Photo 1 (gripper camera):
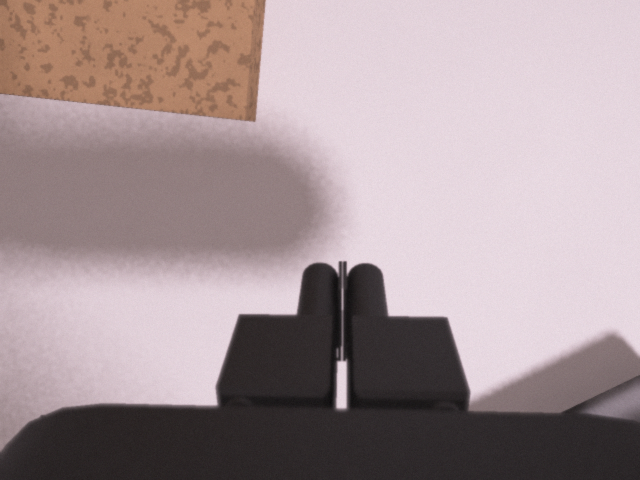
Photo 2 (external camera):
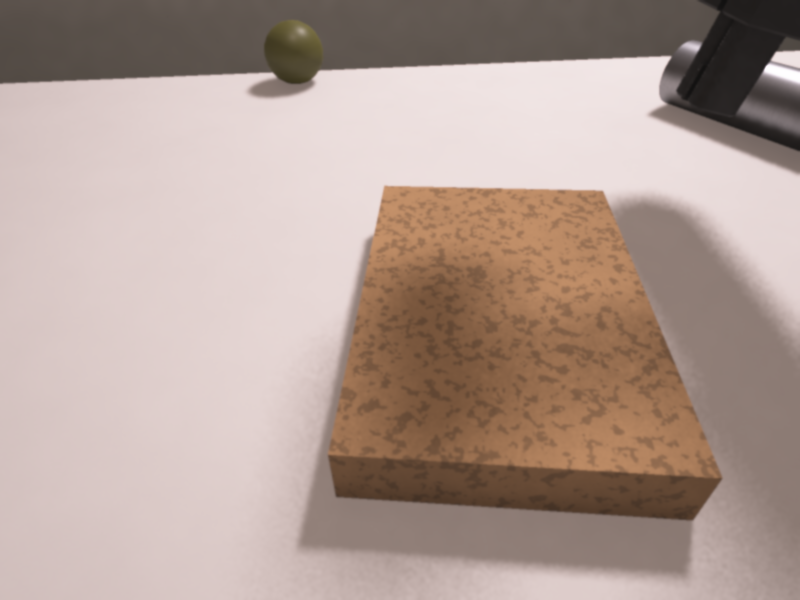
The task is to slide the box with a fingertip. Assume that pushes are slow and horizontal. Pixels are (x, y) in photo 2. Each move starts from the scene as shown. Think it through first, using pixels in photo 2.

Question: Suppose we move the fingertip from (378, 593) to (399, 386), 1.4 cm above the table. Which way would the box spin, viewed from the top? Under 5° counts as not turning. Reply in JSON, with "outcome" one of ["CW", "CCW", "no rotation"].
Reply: Center of mass: (498, 310)
Looking along the push, its line passes 3.3 cm left of the center of mass.
Pushing on the left turns it clockwise.
Answer: {"outcome": "CW"}

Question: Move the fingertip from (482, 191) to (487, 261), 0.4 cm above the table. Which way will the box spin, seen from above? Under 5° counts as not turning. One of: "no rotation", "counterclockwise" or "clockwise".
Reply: Center of mass: (498, 310)
Looking along the push, its line passes 0.2 cm right of the center of mass.
That leaves almost no lever to turn it.
Answer: no rotation
